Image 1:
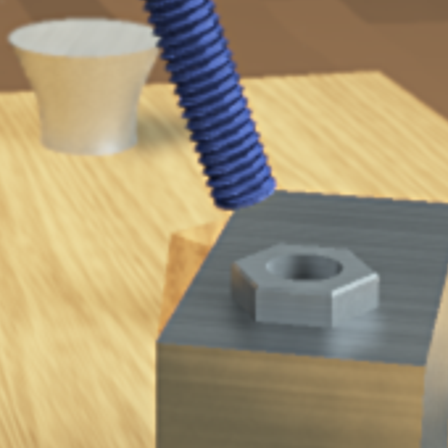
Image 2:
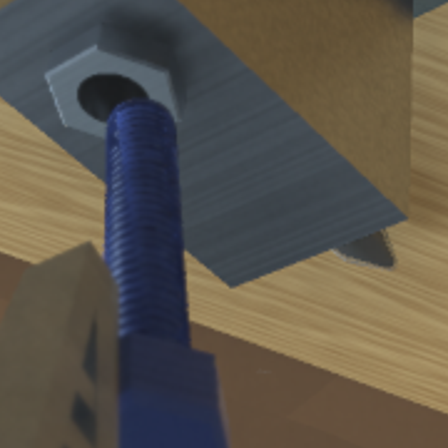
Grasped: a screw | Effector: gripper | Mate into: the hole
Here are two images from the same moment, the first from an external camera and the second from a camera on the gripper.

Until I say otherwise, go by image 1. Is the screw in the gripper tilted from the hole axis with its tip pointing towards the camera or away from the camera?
Away

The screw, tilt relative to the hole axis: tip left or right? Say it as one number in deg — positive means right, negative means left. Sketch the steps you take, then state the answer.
Tip at (245, 196)
20 mm back along its center line: (189, 36)
If it were straight, that would be at (248, 26)
The difference has a component of 58.9 px left
At about 8.95 px/mm, that's 58.9 / 8.95 = 6.6 mm
Its tail end leans asin(6.6 / 20) = 19° that way, so its tip points right
Final answer: 19
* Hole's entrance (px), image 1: (304, 267)
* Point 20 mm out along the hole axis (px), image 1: (310, 101)
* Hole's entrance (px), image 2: (113, 99)
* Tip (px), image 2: (141, 126)
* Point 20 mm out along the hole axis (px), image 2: (80, 231)
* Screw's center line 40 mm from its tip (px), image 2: (146, 371)
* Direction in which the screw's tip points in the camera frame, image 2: [-0.01, -0.43, 0.90]
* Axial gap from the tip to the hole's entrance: 8.4 mm
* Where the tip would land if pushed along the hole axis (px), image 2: (153, 73)
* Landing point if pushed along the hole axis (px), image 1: (244, 264)

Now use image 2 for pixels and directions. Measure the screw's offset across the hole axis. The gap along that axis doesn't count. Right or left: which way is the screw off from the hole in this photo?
It's off to the right.

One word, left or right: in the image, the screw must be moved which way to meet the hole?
left

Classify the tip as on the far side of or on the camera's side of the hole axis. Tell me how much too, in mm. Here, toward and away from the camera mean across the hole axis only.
Camera's side, 6.0 mm

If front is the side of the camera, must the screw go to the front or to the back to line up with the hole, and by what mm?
To the back, 6.0 mm.
